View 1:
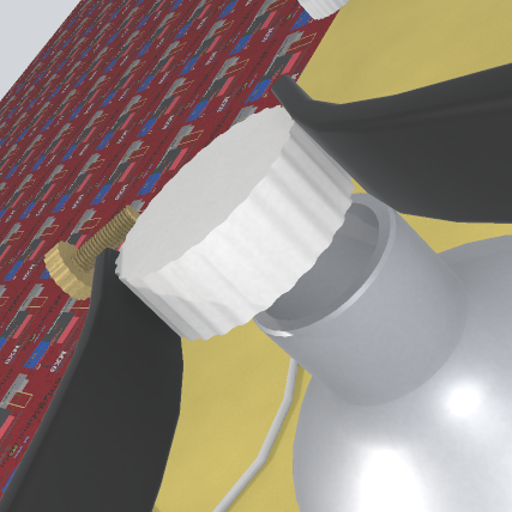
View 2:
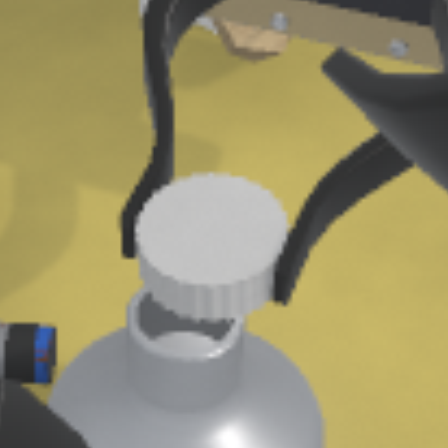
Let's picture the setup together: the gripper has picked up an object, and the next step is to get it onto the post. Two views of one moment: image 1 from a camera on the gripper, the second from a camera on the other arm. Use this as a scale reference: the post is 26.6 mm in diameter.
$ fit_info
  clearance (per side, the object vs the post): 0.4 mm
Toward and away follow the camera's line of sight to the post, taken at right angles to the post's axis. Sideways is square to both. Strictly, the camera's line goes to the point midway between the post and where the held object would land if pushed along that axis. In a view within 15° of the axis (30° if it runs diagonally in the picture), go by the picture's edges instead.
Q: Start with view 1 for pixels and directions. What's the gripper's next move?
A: Swing the object's upper end 6.8° to the near side, pivoting on its lower end. Move the object 4.6 mm toward the top of the picture and 6.0 mm to the far side. Then slide it straight on.
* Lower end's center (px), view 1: (258, 249)
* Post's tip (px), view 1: (316, 259)
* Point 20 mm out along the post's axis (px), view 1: (227, 173)
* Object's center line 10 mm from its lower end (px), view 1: (209, 199)
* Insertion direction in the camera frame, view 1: [0.69, 0.64, 0.33]
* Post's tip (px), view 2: (185, 314)
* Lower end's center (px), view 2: (212, 263)
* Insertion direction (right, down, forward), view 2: [0.04, 0.74, 0.67]
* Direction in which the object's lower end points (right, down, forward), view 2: [0.10, 0.66, 0.74]
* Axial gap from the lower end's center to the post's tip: 11.4 mm
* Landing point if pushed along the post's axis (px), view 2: (210, 299)
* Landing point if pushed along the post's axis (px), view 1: (310, 298)
